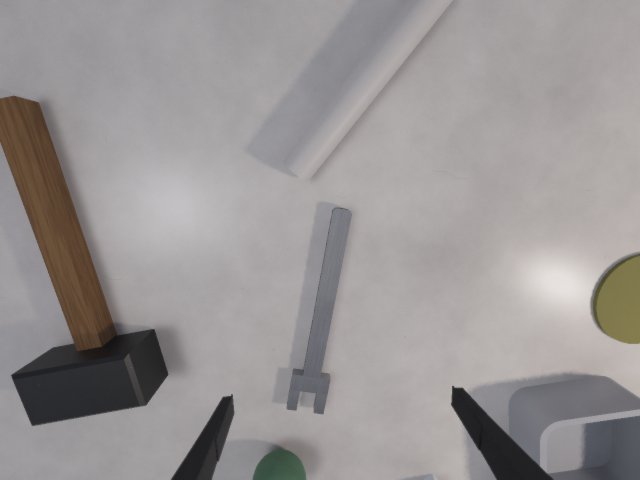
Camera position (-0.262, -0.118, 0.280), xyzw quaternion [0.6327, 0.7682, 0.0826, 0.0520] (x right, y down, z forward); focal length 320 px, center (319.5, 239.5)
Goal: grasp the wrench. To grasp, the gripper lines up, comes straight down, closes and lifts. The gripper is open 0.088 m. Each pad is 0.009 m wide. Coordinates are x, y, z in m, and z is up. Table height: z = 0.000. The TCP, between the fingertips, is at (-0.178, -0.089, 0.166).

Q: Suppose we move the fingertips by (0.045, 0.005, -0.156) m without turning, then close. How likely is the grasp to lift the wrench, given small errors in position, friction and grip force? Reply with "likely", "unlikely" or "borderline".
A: borderline

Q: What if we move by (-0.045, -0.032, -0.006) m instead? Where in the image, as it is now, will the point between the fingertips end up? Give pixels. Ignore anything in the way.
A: (285, 275)

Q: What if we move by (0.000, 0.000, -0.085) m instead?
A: (331, 312)

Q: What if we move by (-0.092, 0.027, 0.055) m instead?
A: (615, 193)

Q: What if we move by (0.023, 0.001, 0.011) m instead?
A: (336, 471)
